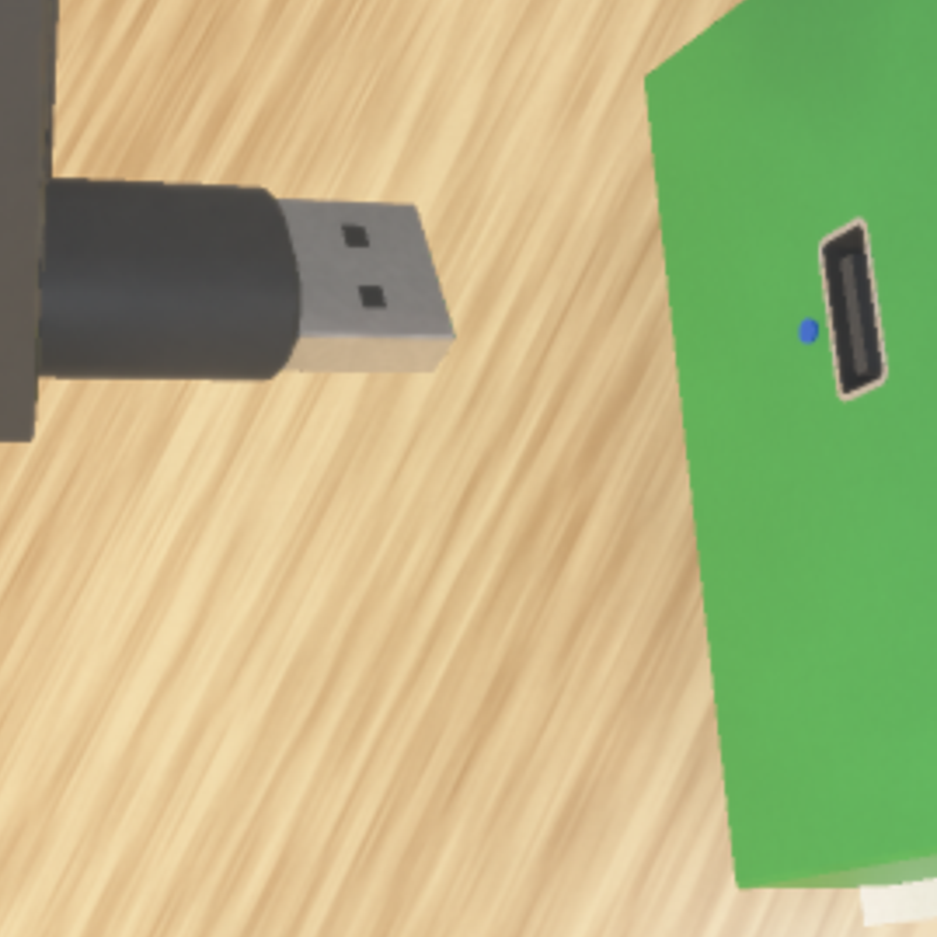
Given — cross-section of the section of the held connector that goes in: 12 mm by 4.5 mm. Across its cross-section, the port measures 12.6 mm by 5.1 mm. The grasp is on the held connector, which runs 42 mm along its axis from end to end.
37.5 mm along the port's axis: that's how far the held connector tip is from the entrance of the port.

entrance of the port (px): (852, 309)
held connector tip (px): (426, 287)
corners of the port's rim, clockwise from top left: (822, 245), (862, 222), (884, 376), (842, 396)
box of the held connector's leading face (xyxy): [395, 202, 458, 375]
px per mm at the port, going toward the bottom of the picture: 12.9
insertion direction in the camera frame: [0.92, 0.08, 0.39]
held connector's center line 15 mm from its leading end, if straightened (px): (231, 267)
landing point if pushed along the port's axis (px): (855, 332)

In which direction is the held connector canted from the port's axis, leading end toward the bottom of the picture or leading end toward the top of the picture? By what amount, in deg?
4 degrees up

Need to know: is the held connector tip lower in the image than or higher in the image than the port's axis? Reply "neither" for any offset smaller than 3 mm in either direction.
neither

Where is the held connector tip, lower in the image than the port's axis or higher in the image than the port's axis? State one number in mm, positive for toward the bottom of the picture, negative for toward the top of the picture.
1.7

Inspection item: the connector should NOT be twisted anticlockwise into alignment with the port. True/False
True
